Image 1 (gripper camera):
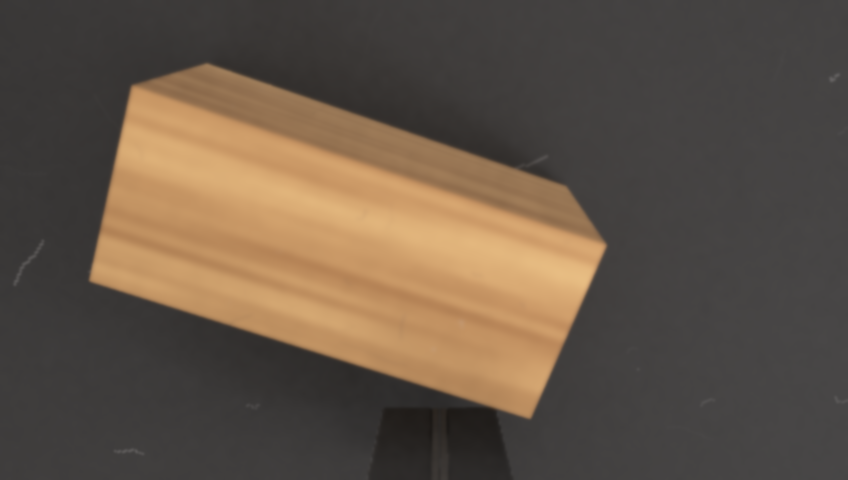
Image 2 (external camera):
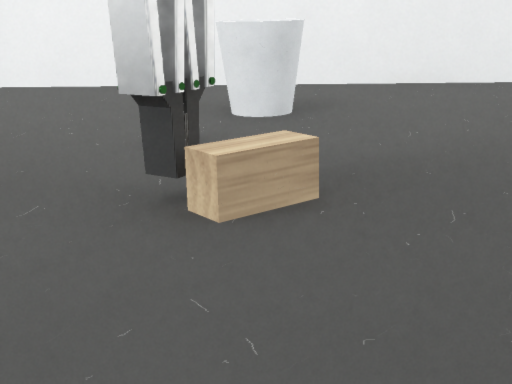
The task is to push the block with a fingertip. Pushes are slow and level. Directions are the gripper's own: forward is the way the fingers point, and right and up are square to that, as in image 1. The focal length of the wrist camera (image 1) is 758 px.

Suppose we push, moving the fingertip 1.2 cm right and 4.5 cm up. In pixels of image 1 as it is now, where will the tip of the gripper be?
[509, 234]

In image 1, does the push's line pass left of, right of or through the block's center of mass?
Right of it

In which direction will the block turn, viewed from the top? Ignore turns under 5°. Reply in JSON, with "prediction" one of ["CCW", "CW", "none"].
{"prediction": "CCW"}
